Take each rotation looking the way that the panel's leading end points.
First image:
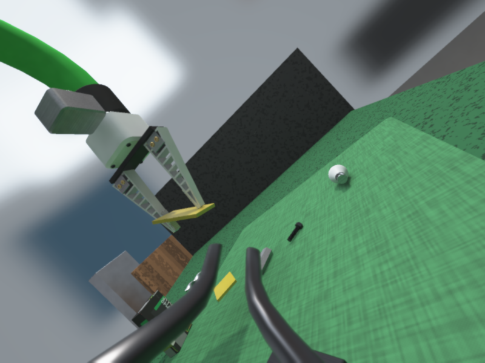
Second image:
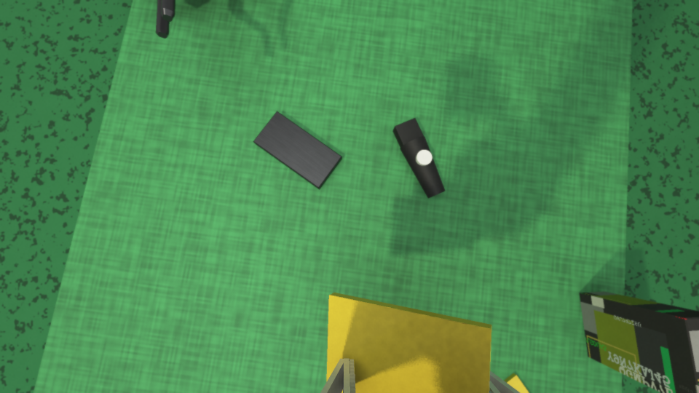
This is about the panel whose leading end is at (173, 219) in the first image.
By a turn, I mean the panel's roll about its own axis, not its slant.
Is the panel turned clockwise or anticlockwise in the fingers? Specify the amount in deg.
29° anticlockwise
